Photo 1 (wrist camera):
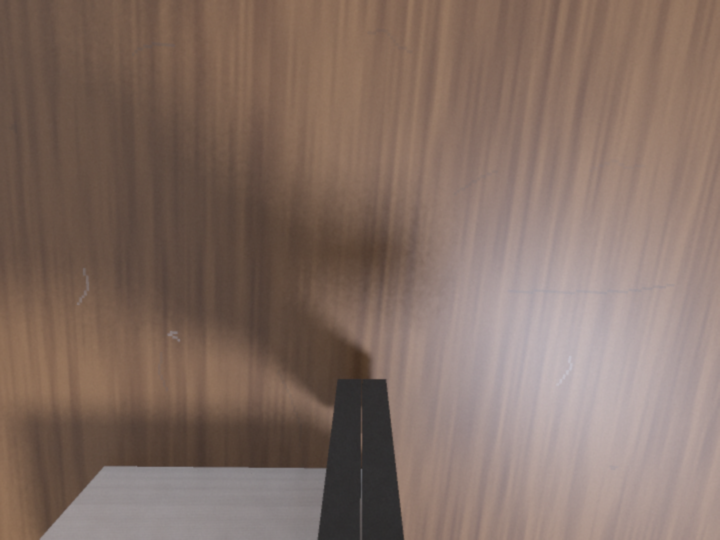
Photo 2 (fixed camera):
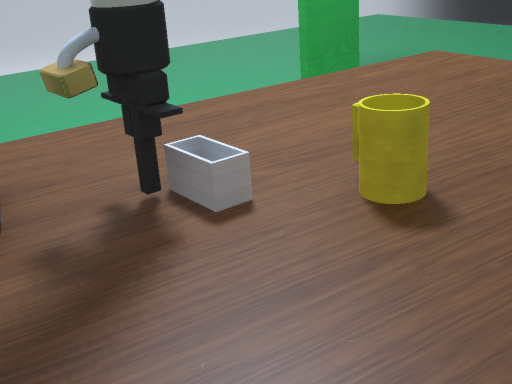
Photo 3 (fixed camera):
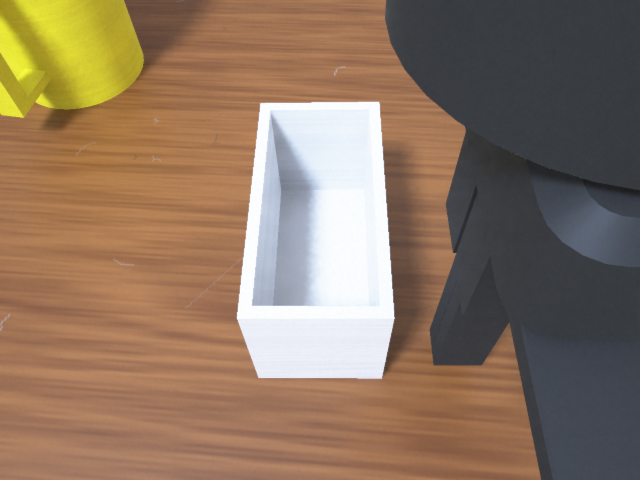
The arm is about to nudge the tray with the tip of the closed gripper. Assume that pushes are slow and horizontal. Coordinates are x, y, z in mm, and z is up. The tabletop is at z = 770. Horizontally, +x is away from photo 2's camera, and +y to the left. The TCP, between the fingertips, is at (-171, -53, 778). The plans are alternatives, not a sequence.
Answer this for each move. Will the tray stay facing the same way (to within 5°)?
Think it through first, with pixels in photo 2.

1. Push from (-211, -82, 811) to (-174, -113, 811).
Center of mass: (207, 174)
Path: (169, 174) to (202, 160)
The line of the push goes through the center of mass.
That leaves almost no lever to turn it.
Answer: Yes.

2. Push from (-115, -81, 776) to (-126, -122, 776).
Center of mass: (207, 174)
Path: (182, 174) to (216, 175)
Looking along the push, its line passes 44 mm left of the center of mass.
Pushing on the left turns it clockwise.
Answer: No.

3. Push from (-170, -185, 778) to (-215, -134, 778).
Center of mass: (207, 174)
Path: (271, 183) to (223, 202)
Looking along the push, its line passes 45 mm left of the center of mass.
Pushing on the left turns it clockwise.
Answer: No.

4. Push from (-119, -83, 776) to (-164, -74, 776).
Center of mass: (207, 174)
Path: (183, 174) to (170, 189)
Looking along the push, its line passes 43 mm right of the center of mass.
Pushing on the right turns it counterclockwise.
Answer: No.

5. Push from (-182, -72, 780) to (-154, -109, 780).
Center of mass: (207, 174)
Path: (166, 191) to (203, 180)
Looking along the push, its line passes 18 mm left of the center of mass.
Pushing on the left turns it clockwise.
Answer: No.

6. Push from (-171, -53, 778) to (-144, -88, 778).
Center of mass: (207, 174)
Path: (151, 191) to (185, 180)
Looking along the push, its line passes 38 mm left of the center of mass.
Pushing on the left turns it clockwise.
Answer: No.
